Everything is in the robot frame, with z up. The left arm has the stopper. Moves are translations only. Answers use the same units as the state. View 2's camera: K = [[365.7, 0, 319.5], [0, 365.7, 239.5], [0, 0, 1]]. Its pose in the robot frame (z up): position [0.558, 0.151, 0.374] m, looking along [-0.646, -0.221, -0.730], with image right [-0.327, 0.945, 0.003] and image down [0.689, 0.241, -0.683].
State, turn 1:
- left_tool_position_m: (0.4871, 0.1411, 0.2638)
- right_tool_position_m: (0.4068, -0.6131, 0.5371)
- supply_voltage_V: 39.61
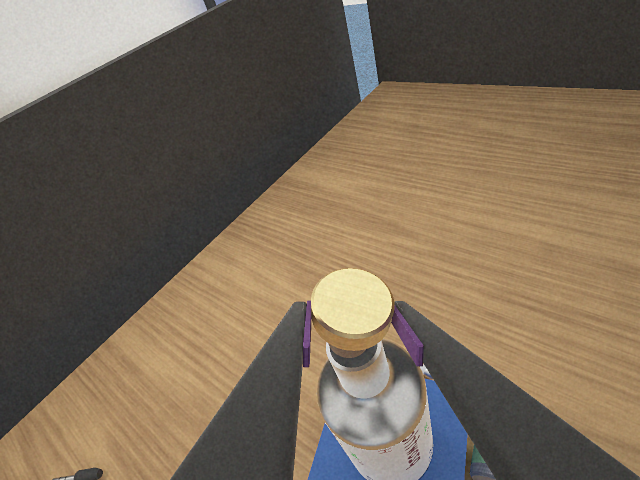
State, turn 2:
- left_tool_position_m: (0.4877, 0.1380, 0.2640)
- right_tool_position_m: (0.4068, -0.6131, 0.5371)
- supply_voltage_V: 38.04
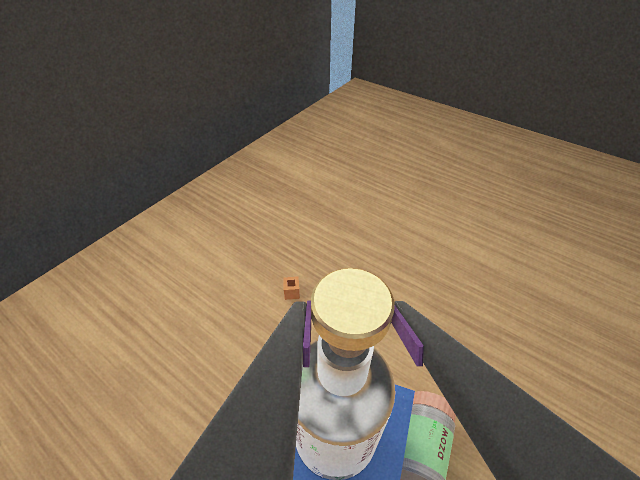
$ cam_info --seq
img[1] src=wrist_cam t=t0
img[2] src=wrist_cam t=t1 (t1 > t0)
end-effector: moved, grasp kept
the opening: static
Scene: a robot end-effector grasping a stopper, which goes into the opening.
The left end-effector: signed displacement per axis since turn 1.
(0.0006, -0.0031, 0.0002)
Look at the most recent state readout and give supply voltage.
38.04 V
